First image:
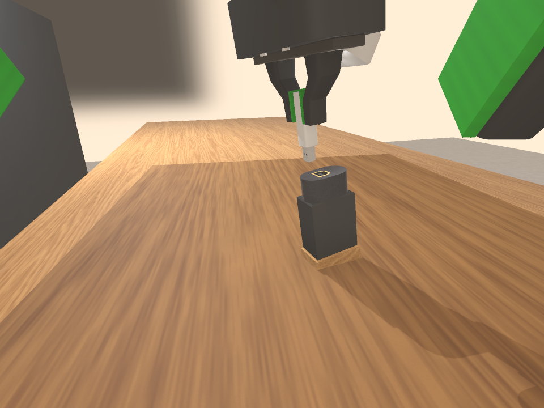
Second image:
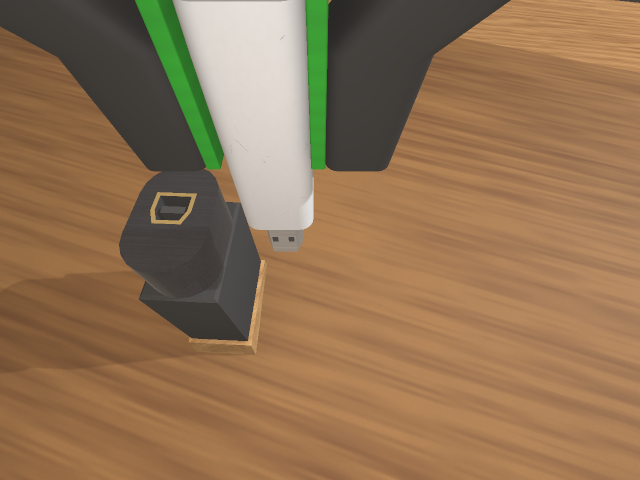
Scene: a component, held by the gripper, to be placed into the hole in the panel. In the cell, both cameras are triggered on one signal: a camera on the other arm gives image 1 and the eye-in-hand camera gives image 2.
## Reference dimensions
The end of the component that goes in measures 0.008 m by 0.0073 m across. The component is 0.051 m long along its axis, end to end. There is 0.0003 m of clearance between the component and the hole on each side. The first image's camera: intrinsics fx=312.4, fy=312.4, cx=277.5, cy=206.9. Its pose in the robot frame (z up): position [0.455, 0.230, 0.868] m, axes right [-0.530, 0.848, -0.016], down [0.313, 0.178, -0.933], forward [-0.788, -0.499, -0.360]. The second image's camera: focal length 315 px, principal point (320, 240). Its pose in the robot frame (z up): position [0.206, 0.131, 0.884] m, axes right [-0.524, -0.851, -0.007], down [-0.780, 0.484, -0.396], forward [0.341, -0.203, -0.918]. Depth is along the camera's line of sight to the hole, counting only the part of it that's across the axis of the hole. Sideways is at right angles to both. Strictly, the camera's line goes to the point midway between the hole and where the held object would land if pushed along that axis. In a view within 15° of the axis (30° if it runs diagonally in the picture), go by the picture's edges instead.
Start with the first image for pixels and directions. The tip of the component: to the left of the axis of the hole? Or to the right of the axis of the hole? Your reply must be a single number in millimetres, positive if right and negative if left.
-7.3
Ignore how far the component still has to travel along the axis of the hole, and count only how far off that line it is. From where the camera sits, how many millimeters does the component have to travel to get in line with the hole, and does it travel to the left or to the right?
7.3 mm, to the right
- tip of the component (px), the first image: (310, 160)
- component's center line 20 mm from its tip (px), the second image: (277, 182)
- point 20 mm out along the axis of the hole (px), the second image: (133, 149)
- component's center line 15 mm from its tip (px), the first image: (308, 141)
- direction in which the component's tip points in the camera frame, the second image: [0.00, 0.52, 0.85]
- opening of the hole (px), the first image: (321, 173)
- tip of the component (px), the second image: (286, 238)
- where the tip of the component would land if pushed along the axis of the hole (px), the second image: (287, 240)
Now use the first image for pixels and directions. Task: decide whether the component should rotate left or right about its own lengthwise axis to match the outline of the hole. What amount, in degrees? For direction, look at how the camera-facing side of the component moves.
3 degrees left
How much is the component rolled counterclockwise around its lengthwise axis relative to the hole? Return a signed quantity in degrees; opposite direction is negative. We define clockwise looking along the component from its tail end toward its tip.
3
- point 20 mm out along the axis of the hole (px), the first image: (318, 145)
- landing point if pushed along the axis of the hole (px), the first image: (310, 161)
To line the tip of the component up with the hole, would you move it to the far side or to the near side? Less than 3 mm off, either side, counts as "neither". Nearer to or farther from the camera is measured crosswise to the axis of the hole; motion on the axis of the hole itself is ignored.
near side
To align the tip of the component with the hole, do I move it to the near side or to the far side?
near side
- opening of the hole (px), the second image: (171, 207)
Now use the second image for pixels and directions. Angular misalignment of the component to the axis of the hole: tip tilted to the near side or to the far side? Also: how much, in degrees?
0 degrees
